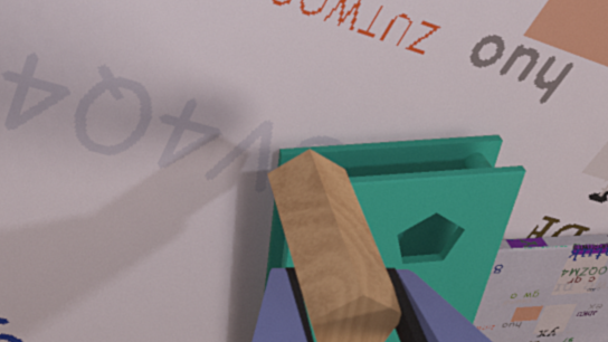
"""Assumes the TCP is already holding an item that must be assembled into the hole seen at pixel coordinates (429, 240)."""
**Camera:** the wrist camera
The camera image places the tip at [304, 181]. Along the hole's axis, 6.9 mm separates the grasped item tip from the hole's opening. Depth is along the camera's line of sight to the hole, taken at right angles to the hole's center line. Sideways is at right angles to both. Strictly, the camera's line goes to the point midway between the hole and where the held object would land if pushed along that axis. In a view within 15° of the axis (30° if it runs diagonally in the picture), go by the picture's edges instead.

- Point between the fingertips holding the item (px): [338, 279]
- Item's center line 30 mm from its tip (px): [345, 299]
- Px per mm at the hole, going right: 4.6
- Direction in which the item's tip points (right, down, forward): [-0.11, -0.63, 0.77]
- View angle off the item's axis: 43 degrees
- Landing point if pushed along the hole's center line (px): [296, 160]

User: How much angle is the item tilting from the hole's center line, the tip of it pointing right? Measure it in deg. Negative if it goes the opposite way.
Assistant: +2

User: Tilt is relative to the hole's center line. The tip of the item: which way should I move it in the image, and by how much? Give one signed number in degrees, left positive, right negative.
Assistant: 2°

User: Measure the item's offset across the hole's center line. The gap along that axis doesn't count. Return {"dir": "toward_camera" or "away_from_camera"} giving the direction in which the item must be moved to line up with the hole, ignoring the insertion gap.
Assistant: {"dir": "away_from_camera"}

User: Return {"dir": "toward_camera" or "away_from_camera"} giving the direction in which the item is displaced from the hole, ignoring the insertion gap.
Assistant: {"dir": "toward_camera"}

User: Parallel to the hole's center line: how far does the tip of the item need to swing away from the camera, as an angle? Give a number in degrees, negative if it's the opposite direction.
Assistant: +1
